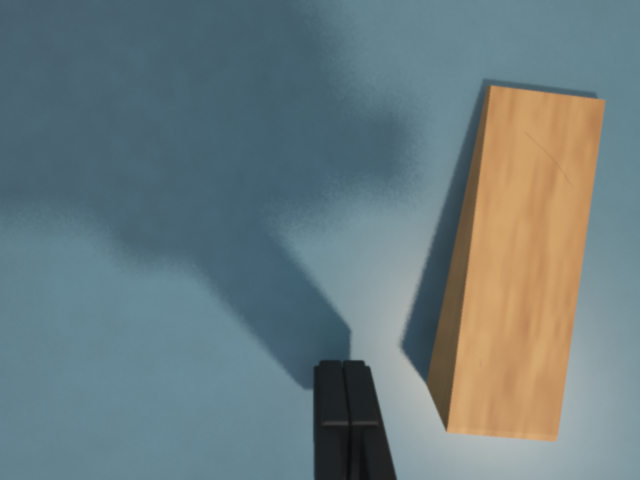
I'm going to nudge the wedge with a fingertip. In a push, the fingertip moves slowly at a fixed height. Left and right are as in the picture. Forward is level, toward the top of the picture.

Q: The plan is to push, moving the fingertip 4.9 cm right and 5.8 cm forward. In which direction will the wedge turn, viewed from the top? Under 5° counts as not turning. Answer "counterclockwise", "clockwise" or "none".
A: clockwise
